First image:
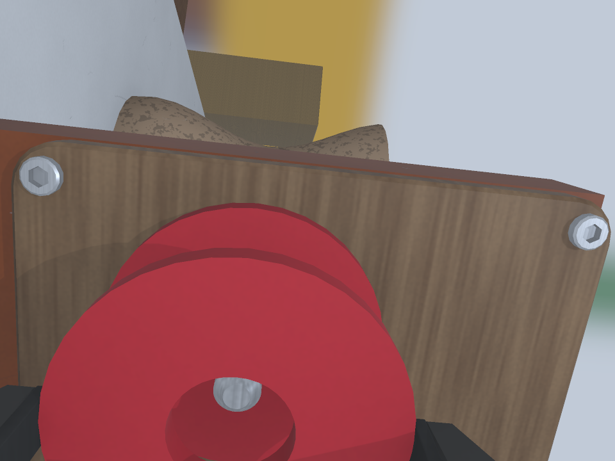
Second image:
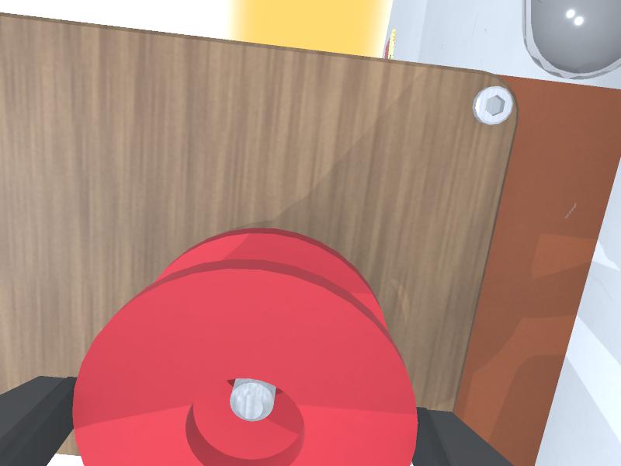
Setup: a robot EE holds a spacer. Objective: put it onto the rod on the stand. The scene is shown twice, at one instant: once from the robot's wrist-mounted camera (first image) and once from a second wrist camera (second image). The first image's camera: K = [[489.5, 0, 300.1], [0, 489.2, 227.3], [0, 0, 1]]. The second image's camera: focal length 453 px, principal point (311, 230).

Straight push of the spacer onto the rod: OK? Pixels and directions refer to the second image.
Yes. It's lined up and straight, so guide it straight on.

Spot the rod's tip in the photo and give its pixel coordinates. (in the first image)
(236, 397)

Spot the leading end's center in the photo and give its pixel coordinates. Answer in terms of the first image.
(233, 414)

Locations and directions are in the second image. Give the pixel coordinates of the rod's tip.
(250, 408)

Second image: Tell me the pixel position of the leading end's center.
(249, 412)

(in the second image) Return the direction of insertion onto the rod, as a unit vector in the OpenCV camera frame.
[0.00, -0.25, 0.97]

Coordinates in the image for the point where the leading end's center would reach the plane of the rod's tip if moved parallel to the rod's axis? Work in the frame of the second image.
(251, 402)

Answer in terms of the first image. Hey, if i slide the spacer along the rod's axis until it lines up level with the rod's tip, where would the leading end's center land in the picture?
(235, 403)

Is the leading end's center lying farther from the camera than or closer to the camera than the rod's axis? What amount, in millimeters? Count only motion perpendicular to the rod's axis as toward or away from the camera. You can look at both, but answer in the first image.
farther, 1.1 mm
